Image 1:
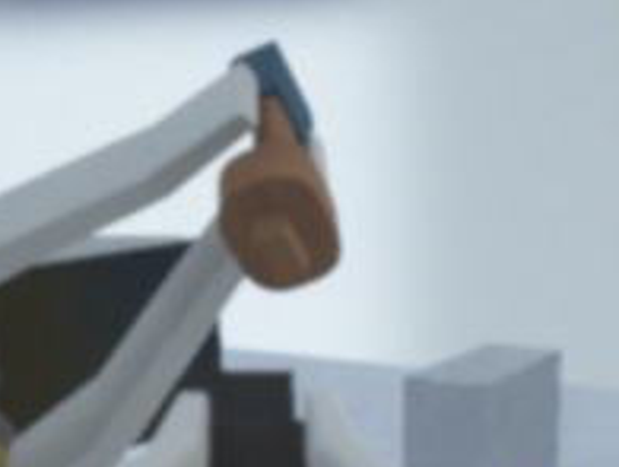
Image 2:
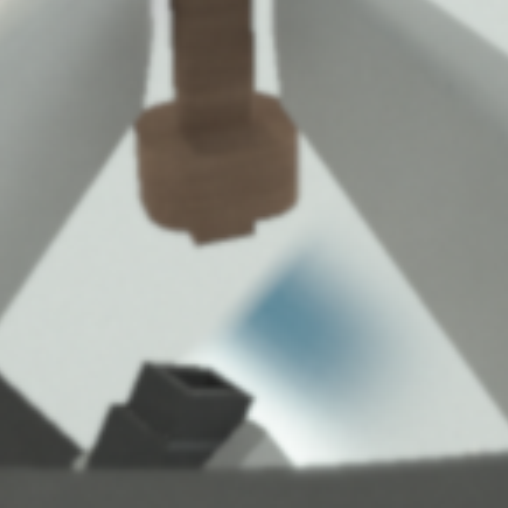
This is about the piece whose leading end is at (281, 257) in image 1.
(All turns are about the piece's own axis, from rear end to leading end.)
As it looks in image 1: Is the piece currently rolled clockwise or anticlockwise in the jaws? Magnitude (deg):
clockwise, 16.9 deg

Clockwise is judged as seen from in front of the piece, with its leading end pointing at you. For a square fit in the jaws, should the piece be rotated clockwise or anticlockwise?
anticlockwise

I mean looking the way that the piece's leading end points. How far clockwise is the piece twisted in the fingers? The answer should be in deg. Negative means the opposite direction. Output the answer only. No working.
-16.9

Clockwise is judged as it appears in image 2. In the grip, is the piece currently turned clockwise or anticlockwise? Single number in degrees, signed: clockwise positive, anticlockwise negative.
-16.9
